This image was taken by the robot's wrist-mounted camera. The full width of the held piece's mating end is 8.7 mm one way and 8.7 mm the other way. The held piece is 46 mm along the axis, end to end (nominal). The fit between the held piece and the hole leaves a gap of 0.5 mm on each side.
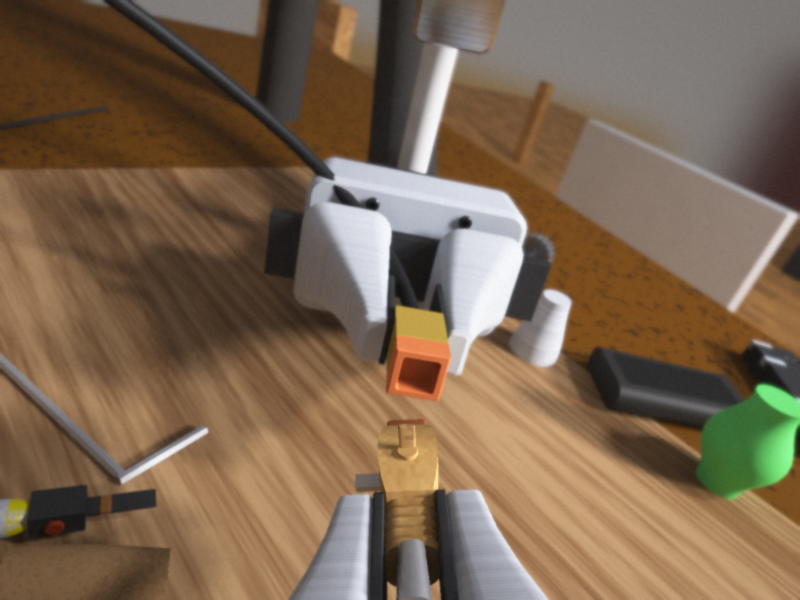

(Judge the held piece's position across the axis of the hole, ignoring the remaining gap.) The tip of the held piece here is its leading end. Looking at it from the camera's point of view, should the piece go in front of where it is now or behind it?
front
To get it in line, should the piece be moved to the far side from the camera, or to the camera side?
To the camera side, 4.5 mm.
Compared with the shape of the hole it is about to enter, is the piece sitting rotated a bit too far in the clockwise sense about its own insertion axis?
No
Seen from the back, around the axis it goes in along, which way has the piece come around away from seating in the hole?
Counterclockwise
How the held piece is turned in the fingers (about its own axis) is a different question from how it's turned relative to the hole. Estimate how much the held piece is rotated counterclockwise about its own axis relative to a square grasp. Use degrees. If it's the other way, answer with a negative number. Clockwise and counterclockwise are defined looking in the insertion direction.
0
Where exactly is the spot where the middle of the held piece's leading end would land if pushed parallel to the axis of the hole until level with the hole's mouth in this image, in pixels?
(405, 391)
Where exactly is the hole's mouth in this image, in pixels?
(418, 376)
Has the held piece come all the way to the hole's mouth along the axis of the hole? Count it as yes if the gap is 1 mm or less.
No
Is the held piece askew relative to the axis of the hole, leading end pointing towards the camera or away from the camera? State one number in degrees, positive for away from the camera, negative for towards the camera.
0
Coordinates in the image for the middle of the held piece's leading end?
(406, 434)
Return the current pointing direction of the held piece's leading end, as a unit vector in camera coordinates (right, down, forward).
[-0.02, -0.45, 0.89]
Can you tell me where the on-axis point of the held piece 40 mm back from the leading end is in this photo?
(413, 597)
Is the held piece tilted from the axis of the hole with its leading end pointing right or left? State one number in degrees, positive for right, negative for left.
0
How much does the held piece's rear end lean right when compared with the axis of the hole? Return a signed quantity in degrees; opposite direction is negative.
0
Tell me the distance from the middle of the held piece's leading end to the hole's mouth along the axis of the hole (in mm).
16.1 mm
